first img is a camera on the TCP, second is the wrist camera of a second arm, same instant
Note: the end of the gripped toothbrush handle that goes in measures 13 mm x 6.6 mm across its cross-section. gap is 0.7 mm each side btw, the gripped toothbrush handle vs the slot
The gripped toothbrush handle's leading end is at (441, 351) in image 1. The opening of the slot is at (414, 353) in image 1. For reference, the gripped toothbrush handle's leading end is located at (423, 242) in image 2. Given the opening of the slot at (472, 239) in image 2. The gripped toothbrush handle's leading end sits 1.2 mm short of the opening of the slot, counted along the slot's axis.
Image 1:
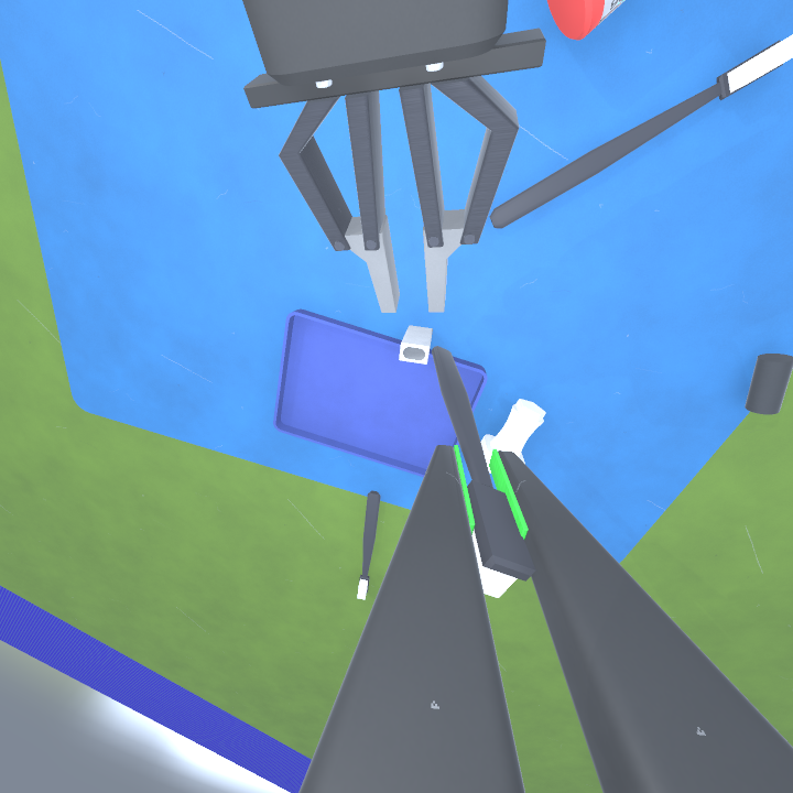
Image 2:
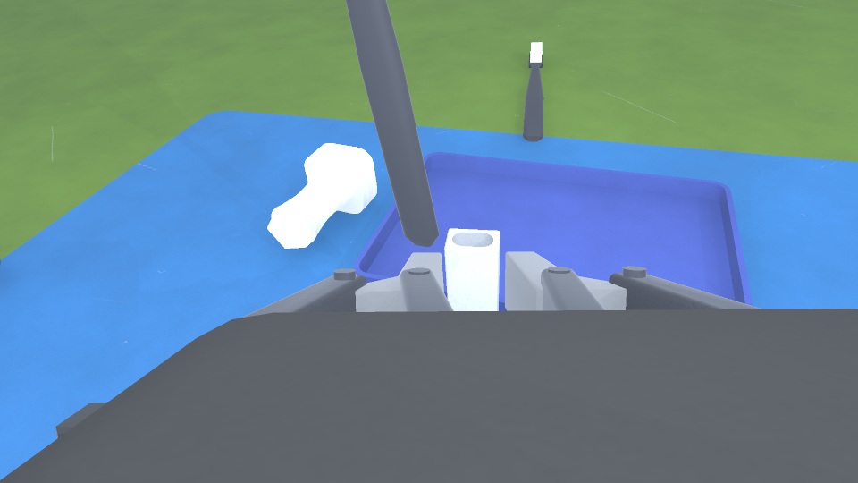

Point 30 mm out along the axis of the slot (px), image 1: (409, 370)
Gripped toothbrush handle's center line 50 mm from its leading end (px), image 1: (451, 383)
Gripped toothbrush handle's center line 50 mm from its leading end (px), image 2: (391, 106)
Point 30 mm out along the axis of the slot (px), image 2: (471, 164)
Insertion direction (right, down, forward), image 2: [0.07, 0.78, 0.62]
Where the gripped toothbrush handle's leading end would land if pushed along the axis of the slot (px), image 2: (423, 245)
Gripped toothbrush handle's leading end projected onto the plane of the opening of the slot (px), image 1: (441, 350)
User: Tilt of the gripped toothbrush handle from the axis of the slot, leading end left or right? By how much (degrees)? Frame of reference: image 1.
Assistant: Left, 6.7 deg
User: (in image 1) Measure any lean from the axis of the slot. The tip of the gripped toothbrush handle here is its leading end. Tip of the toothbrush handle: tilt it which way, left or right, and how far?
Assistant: 6.7° to the right
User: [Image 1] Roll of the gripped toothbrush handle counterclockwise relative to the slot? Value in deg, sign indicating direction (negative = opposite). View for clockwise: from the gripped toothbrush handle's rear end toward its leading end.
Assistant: -18.5
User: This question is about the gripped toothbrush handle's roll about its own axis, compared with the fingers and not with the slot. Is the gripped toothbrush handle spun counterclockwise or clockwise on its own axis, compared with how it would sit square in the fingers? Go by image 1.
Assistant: Clockwise
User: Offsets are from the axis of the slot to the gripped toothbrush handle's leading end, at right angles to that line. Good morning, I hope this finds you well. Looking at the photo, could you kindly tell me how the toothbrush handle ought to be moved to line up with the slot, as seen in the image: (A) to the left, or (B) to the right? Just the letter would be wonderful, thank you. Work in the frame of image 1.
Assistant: A
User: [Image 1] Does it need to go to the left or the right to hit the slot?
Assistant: left
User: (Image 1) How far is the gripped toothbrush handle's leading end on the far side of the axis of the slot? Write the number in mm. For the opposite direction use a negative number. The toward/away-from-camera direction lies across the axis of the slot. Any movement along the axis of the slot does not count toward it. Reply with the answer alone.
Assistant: -5
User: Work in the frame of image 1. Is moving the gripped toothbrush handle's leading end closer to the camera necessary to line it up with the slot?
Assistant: No
